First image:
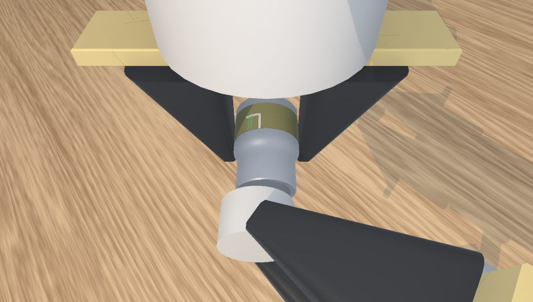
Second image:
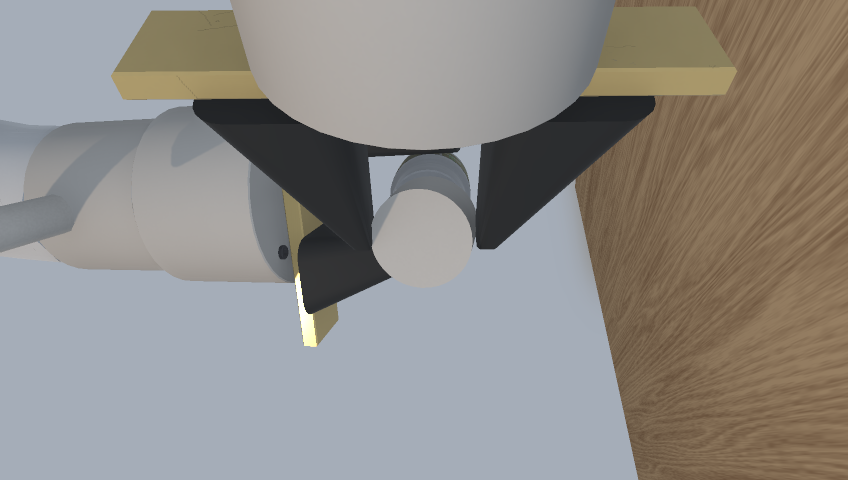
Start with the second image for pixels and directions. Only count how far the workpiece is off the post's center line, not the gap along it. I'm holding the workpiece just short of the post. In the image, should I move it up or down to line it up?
up
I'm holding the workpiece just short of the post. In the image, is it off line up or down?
down
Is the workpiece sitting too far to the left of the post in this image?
No
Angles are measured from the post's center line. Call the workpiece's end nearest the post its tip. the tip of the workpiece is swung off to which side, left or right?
right
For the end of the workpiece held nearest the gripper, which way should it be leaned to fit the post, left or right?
right
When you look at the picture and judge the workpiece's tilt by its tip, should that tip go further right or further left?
The tip should go further left.
